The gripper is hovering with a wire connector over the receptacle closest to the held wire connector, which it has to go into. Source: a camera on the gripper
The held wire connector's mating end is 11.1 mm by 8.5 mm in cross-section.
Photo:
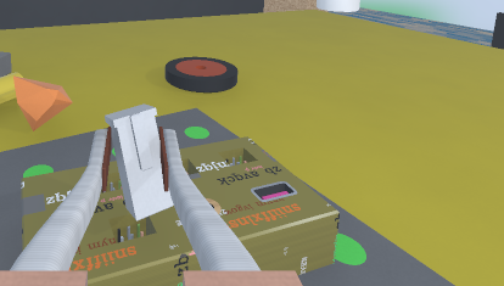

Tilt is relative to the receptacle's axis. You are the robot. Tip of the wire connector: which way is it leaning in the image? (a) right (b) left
a

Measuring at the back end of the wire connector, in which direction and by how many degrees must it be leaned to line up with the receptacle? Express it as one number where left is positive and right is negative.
-12°

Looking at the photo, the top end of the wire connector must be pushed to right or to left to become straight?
right

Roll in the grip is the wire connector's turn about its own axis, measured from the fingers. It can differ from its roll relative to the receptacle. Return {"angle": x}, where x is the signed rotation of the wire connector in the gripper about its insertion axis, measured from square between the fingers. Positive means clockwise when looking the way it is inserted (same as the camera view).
{"angle": -20}

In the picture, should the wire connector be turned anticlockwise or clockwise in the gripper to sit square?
clockwise

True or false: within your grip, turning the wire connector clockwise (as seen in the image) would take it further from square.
False

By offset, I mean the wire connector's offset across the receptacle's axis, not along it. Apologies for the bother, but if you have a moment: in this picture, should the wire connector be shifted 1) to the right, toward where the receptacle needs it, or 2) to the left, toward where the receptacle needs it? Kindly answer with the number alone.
2

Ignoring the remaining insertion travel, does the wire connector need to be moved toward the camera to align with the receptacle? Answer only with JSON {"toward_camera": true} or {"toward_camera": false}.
{"toward_camera": false}

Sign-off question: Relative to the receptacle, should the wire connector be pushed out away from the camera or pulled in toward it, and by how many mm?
Out away from the camera, 2.2 mm

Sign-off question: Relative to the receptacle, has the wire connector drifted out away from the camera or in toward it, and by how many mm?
In toward the camera, 2.2 mm

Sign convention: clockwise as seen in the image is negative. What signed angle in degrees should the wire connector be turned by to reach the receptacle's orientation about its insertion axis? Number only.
-4

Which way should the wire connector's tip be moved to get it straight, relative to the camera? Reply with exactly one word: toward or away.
away
